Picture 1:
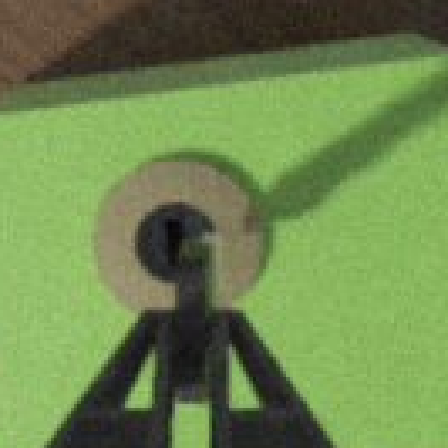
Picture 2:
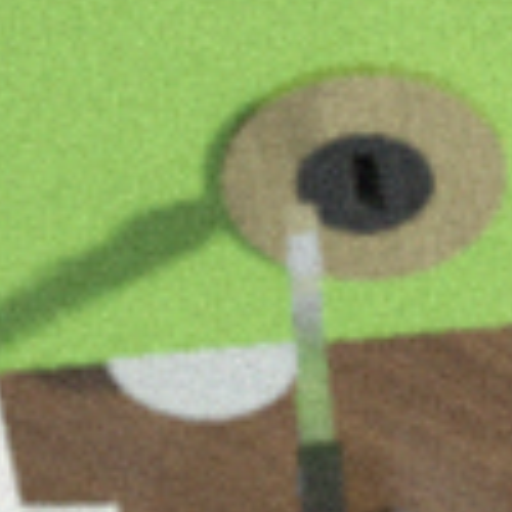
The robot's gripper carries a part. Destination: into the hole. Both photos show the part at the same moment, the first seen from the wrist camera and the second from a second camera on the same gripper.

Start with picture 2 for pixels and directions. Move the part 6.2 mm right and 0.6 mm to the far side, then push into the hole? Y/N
No. Tilt the part's rear end 3° left, pivoting on its tip. Twist it 7° counterclockwise, as seen from its rear end. Then make that move, and slide it straight in.
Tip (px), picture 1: [214, 254]
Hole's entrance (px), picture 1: [176, 243]
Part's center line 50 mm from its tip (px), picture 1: [190, 338]
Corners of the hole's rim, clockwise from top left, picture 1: [162, 219], [182, 217], [189, 267], [169, 269]
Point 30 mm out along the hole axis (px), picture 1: [170, 291]
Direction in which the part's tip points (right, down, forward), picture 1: [0.09, -0.22, 0.97]
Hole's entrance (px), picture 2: [364, 184]
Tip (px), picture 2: [300, 213]
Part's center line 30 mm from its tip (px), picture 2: [317, 467]
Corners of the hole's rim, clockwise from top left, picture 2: [342, 155], [376, 151], [386, 213], [353, 216]
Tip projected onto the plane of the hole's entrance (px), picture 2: [300, 180]
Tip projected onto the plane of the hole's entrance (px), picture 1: [214, 247]
